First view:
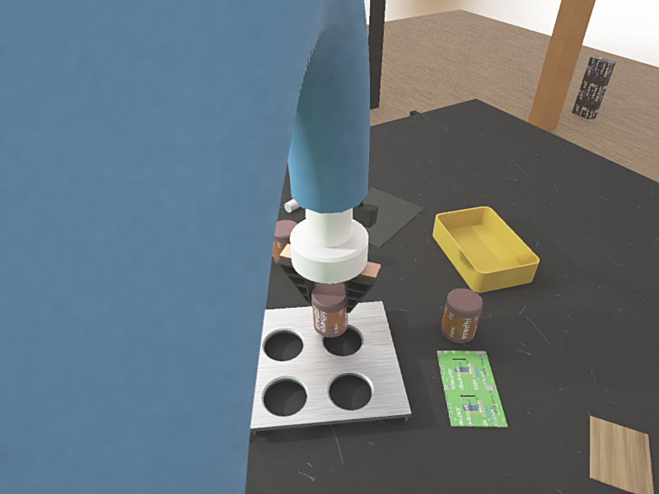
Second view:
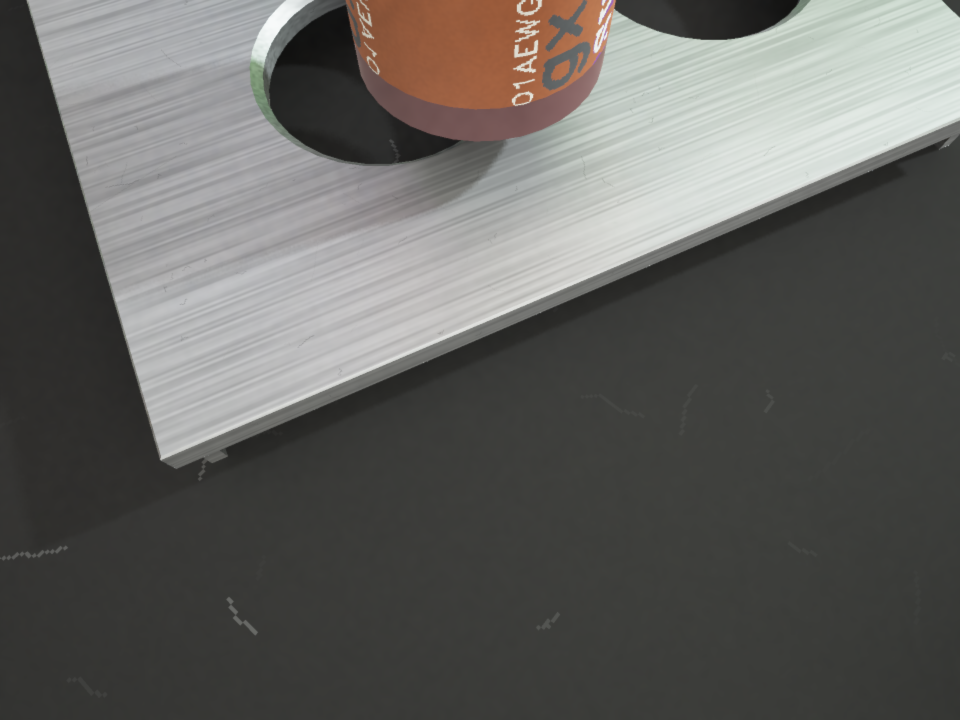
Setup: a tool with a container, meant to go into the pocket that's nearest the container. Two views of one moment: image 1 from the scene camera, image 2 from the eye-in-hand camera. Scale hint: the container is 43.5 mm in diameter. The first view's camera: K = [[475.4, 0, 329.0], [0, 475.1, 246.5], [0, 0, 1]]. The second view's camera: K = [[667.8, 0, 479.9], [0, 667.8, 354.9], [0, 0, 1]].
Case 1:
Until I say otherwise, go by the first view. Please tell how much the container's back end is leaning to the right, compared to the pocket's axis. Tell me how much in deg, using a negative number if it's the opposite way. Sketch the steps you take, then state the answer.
Bottom at (330, 324)
50 mm back along its center line: (329, 297)
If it were straight, that would be at (330, 296)
The difference has a component of 0.7 px to the left
At about 0.84 px/mm, that's 0.7 / 0.84 = 0.8 mm
Its back end leans asin(0.8 / 50) = 1° that way, so its bottom points to the right
Answer: -1
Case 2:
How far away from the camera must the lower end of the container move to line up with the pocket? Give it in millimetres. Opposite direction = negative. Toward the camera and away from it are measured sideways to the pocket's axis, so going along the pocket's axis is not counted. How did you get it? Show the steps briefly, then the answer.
The first view: bottom at (330, 324), pocket at (342, 339)
The second view: bottom at (480, 57), pocket at (383, 57)
Let g be the gap along the axis, d the offset away from the first view's camera, and s the offset to the right in the first view
s ≈ -15.0 mm
In the first view it looks 18.3 mm out along the axis: 0.65 g + 0.76 d + 0.01 s = 18.3
In the second view it looks -2.1 mm out along the axis: 0.73 g - 0.67 d - 0.1 s = -2.1
Solving: g = 9.7 mm, d = 16.0 mm
Answer: -16.0
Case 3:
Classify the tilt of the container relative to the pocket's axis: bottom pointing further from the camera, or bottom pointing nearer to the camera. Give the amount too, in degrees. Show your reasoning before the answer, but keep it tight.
If it were straight, the container would be seen about 42° from end-on
It's seen about 39° from end-on
Its back end leans 42 - 39 = 3° nearer to the camera, so its bottom points further from the camera
Answer: Further, 3°
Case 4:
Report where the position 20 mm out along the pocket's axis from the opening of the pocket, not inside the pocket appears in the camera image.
(342, 328)
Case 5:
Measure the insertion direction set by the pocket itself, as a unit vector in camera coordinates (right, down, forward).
[0.00, 0.78, 0.63]
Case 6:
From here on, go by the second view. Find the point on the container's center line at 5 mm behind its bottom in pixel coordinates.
(480, 33)
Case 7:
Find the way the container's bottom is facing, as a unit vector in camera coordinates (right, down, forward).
[0.00, 0.43, 0.90]
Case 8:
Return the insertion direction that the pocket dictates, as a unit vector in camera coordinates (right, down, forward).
[0.00, 0.38, 0.92]
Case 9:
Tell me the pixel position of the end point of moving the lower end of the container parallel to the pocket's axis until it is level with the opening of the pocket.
(480, 97)
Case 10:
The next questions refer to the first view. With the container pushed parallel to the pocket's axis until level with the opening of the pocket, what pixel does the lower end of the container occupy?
(330, 329)
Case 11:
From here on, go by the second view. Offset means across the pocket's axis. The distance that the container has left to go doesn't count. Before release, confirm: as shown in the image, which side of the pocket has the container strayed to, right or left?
Right
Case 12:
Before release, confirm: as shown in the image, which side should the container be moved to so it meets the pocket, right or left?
Left
